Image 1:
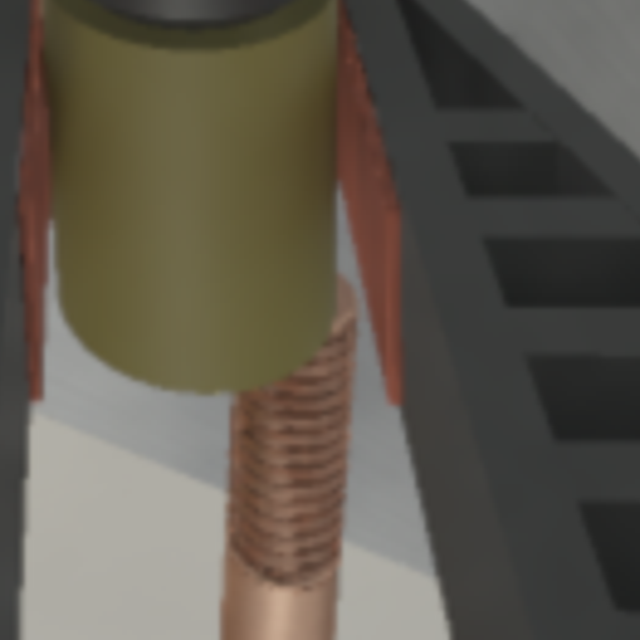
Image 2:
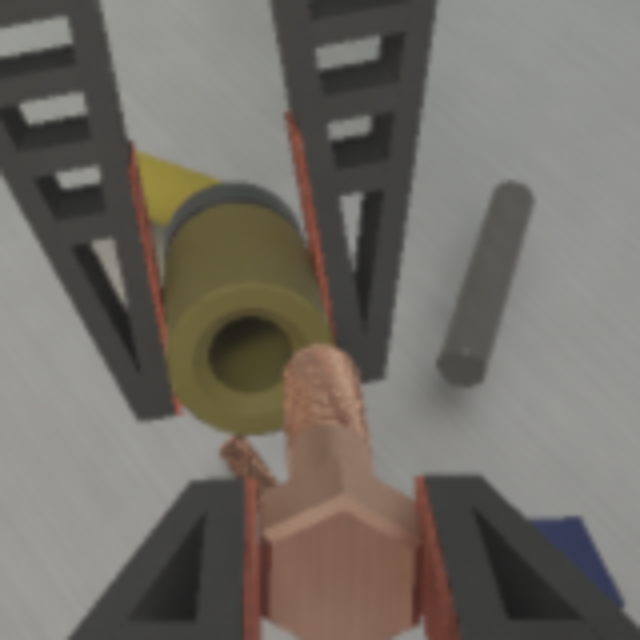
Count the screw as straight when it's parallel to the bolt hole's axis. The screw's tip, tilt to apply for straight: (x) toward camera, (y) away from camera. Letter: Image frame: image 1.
x
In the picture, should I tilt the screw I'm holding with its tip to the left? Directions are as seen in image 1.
Yes
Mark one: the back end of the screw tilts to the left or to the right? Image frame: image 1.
left
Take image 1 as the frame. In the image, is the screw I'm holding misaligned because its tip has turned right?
Yes
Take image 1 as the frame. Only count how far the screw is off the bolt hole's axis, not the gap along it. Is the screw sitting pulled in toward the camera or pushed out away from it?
Pushed out away from the camera, 2.9 mm.
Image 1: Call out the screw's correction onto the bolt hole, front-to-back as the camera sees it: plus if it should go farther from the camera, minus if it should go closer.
-2.9 mm
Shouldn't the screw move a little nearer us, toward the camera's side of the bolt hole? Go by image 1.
Yes
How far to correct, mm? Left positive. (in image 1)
6.6 mm
